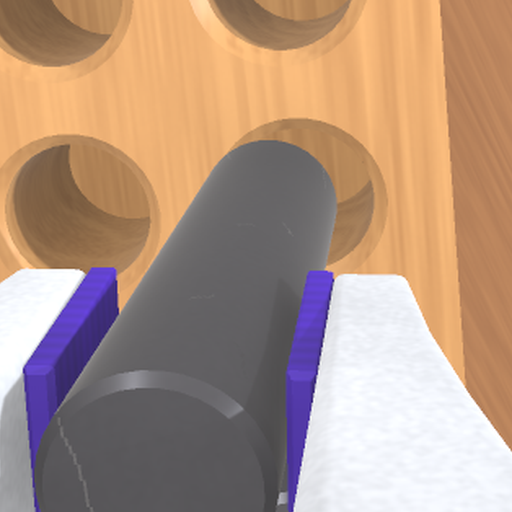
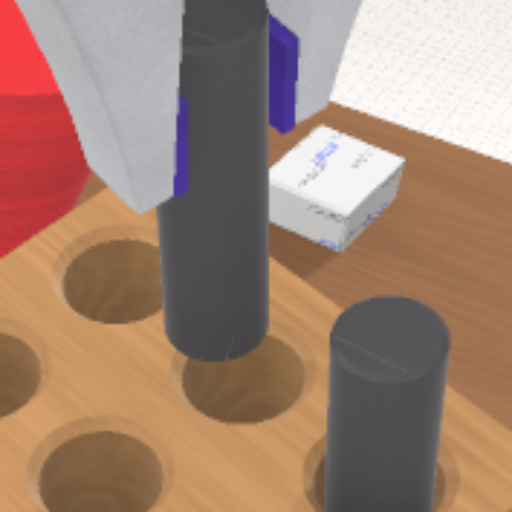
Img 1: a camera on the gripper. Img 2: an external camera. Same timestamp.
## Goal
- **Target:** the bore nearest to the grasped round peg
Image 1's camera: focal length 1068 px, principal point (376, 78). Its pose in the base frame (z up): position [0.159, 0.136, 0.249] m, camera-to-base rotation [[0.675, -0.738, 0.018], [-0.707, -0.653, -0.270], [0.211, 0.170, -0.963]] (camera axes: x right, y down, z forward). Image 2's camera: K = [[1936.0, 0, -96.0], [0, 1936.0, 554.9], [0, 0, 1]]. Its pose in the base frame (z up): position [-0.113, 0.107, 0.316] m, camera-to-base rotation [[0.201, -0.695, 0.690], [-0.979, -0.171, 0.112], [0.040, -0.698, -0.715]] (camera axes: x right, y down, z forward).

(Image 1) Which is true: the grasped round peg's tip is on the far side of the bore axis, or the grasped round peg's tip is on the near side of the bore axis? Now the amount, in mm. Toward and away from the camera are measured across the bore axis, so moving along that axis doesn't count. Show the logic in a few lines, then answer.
Image 1: leading end at (270, 202), bore at (299, 204)
Image 2: leading end at (216, 326), bore at (242, 369)
Let g be the gap along the axis, d the offset away from image 1's camera, and s the offset to the right in image 1
s ≈ -3.6 mm
In image 1 it looks 0.9 mm out along the axis: 0.32 g + 0.95 d + 0.04 s = 0.9
In image 2 it looks 7.2 mm out along the axis: 0.65 g - 0.72 d + 0.23 s = 7.2
Solving: g = 9.9 mm, d = -2.2 mm
Final answer: 2.2 mm to the near side
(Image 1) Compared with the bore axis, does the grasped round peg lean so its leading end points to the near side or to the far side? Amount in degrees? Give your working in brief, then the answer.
Leading end at (270, 202)
50 mm back along its center line: (193, 393)
If it were straight, that would be at (193, 393)
The difference has a component of 0.0 px to the near side
At about 11.41 px/mm, that's 0.0 / 11.41 = 0.0 mm
Its rear end leans asin(0.0 / 50) = 0° that way
Final answer: 0 deg
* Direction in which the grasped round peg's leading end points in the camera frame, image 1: [0.03, -0.19, 0.98]
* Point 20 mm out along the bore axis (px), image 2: (241, 286)
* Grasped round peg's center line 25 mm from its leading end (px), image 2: (212, 215)
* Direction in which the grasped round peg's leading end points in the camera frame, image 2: [0.15, 0.58, 0.80]
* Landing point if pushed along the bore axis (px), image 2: (217, 365)
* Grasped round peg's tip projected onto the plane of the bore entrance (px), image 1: (279, 180)
